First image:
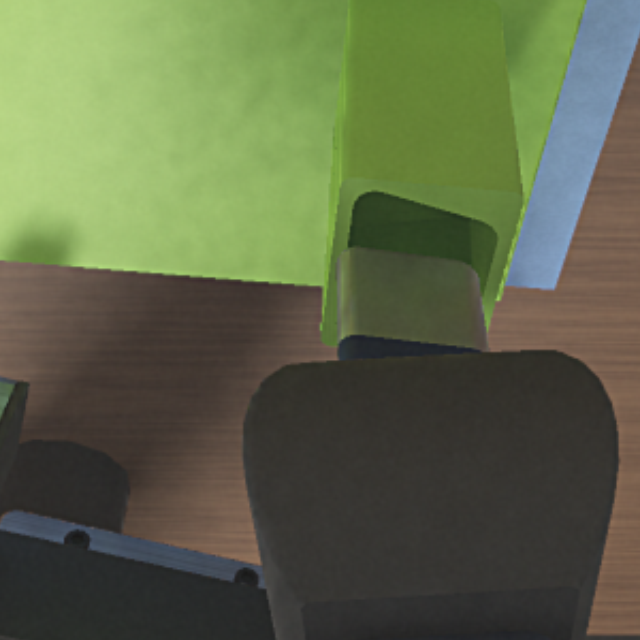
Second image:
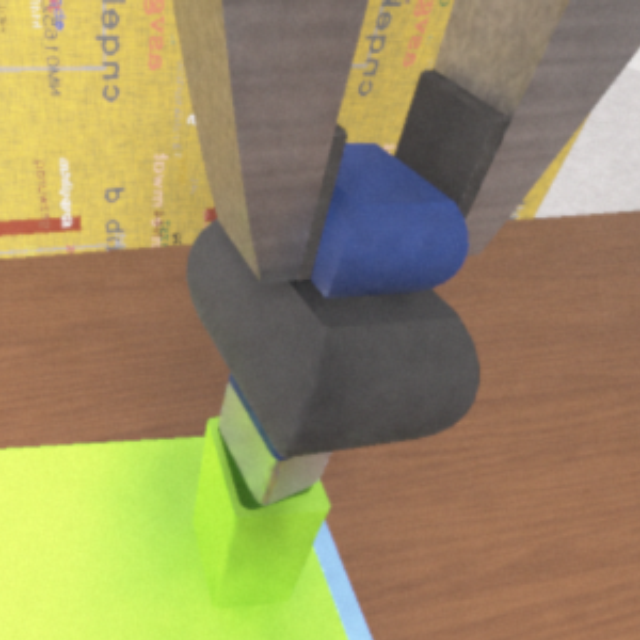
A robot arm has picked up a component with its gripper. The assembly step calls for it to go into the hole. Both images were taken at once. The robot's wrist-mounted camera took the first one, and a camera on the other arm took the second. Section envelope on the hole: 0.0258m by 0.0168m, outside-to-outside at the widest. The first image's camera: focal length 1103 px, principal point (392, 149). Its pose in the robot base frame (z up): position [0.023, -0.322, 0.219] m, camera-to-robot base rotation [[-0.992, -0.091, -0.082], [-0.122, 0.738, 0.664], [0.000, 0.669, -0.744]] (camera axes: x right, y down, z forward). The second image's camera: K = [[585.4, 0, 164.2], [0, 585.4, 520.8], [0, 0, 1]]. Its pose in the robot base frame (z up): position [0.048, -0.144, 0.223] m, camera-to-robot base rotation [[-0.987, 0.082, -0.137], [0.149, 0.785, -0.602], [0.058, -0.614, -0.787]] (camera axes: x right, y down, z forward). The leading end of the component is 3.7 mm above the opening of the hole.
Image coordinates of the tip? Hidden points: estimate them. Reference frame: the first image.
(408, 314)
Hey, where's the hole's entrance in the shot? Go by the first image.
(416, 274)
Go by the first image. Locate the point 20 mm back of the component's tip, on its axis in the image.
(420, 465)
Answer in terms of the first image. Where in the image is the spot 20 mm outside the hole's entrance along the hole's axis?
(419, 420)
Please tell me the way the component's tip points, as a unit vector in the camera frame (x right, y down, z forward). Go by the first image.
[-0.05, -0.66, 0.75]
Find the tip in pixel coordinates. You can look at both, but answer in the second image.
(270, 458)
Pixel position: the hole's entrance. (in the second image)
(265, 461)
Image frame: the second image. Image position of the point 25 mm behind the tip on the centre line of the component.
(305, 356)
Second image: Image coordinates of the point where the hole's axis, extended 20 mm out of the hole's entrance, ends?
(286, 387)
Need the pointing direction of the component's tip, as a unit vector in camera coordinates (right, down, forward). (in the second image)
[-0.11, 0.63, 0.77]
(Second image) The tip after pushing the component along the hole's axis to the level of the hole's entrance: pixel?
(266, 471)
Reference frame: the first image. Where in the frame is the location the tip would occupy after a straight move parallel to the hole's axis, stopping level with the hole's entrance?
(408, 289)
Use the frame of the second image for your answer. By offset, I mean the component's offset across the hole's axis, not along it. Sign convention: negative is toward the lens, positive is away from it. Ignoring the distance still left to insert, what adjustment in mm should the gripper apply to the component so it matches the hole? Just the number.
2.8
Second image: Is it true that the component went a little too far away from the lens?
No
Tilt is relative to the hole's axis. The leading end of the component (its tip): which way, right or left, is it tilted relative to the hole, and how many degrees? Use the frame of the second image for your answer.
Left, 2°
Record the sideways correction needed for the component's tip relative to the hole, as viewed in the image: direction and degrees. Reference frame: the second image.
Right, 2°
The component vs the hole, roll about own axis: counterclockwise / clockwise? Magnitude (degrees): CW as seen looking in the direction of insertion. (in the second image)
Counterclockwise, 8°
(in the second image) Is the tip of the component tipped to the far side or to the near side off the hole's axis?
Near side
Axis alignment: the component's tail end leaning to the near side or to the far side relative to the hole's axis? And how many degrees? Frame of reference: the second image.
Far side, 2°
